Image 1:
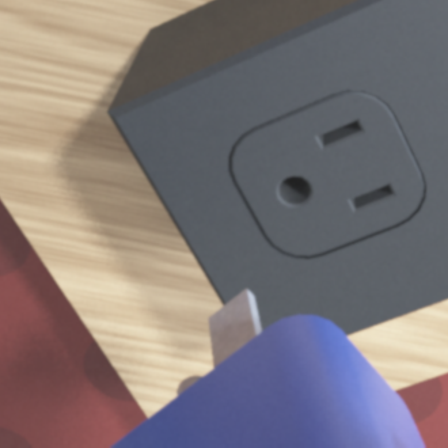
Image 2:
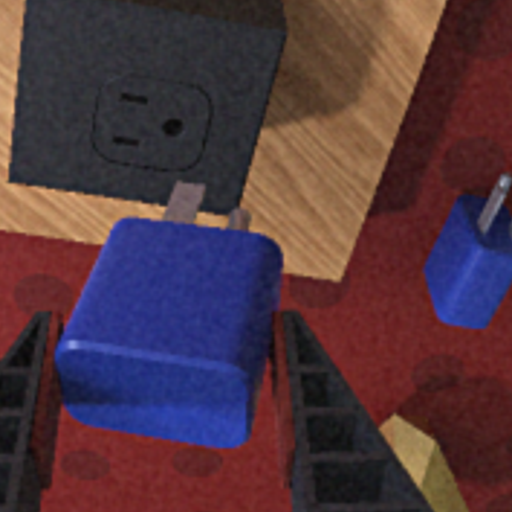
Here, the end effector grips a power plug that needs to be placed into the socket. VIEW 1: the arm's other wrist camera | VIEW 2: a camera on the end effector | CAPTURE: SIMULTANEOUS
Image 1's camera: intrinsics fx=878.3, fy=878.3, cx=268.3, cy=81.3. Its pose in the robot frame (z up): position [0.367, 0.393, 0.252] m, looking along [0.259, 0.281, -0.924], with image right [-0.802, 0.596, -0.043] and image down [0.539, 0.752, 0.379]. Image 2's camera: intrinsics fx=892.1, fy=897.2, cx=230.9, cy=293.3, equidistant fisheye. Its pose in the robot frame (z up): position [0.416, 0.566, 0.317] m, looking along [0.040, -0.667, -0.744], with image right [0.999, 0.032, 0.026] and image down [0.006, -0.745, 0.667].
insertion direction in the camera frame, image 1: [0.04, -0.38, 0.92]
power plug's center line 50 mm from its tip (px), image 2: [159, 379]
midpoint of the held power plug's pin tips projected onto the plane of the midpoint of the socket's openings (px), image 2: [213, 128]
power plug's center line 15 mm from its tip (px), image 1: [240, 436]

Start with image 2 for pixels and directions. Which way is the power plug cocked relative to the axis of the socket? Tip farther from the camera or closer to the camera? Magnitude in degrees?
closer, 1°
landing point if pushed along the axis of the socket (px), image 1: [247, 221]
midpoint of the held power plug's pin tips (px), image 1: [230, 362]
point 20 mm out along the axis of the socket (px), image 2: [147, 169]

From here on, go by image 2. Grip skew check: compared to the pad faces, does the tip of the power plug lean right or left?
right
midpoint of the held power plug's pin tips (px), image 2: [214, 212]

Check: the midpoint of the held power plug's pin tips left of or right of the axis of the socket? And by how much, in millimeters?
right, 15.5 mm

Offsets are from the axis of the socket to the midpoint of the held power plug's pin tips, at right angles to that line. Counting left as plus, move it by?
15.5 mm

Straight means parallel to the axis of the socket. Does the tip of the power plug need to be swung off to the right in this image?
No.

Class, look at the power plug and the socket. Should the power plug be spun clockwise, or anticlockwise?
clockwise

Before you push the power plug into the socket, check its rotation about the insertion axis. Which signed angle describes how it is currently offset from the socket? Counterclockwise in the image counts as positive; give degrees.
+11°
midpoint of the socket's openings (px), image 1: [327, 178]
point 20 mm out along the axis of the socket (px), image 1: [329, 246]
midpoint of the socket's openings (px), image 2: [151, 124]
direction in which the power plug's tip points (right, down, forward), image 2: [0.18, -0.66, 0.73]
